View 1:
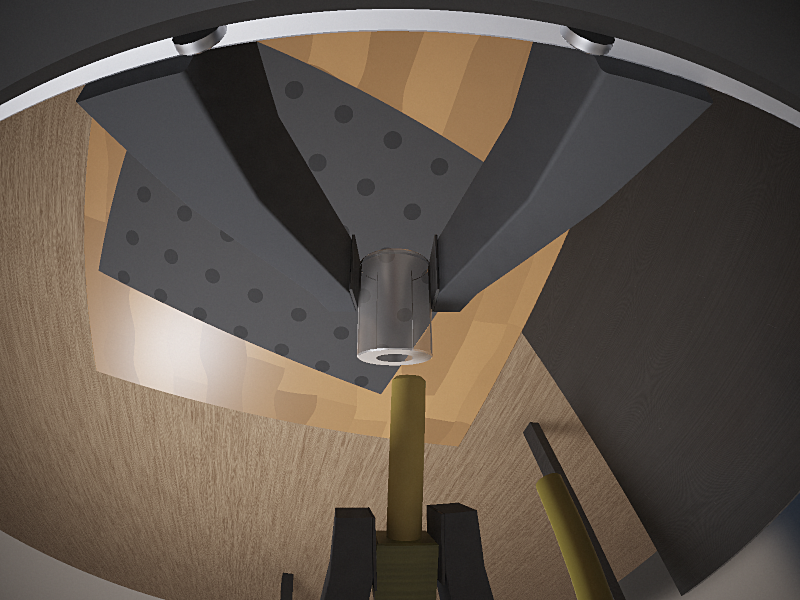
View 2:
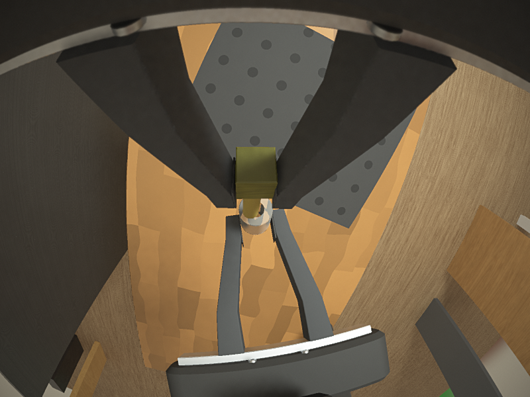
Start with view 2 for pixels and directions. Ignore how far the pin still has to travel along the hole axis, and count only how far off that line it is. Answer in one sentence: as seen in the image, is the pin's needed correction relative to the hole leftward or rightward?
Its needed correction is rightward.
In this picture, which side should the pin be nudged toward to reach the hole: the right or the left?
It should be nudged toward the right.
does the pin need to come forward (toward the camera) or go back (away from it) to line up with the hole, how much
back, 4 mm
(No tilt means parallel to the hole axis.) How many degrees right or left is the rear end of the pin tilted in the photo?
2° right.
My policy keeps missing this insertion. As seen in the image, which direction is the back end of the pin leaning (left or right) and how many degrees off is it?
Right, 2 degrees
